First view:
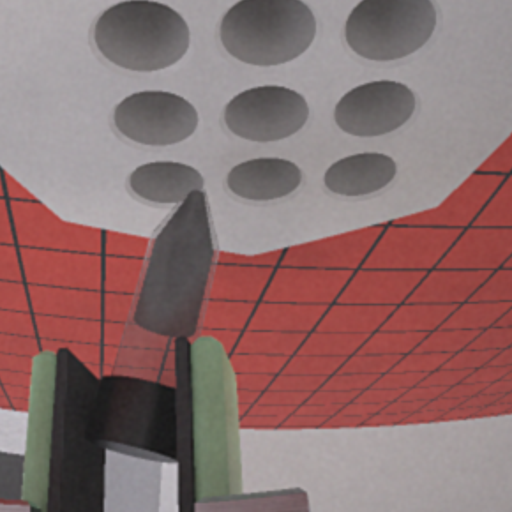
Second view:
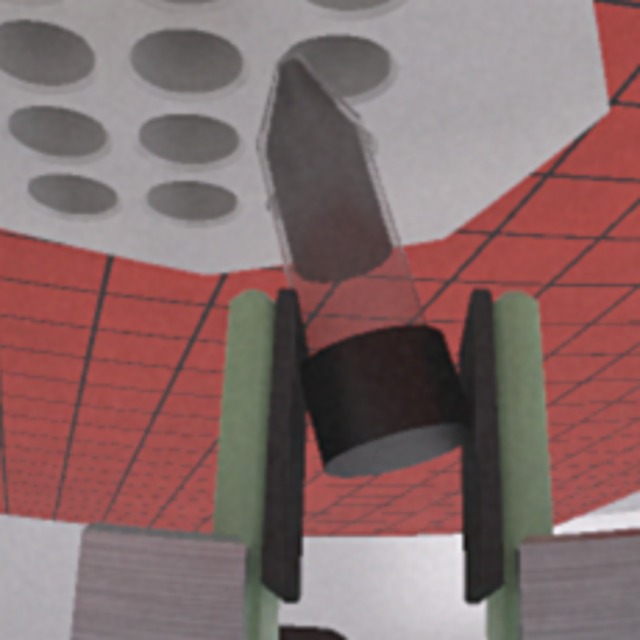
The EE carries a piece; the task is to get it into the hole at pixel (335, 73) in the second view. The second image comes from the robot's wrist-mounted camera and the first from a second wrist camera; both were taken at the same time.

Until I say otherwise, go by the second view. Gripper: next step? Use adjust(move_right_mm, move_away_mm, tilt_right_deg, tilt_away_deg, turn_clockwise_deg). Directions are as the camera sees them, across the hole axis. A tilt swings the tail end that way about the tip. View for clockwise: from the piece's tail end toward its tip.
adjust(6.3, 13.6, -11, 2, 0)
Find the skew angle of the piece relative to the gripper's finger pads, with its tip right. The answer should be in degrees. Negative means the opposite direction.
-15
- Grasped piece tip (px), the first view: (197, 190)
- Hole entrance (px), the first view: (155, 123)
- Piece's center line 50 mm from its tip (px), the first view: (135, 431)
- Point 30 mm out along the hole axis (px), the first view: (146, 258)
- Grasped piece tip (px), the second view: (289, 61)
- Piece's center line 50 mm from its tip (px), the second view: (391, 421)
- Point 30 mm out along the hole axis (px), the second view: (344, 259)
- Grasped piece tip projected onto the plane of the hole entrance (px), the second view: (288, 17)
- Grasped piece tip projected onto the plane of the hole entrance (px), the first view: (198, 161)
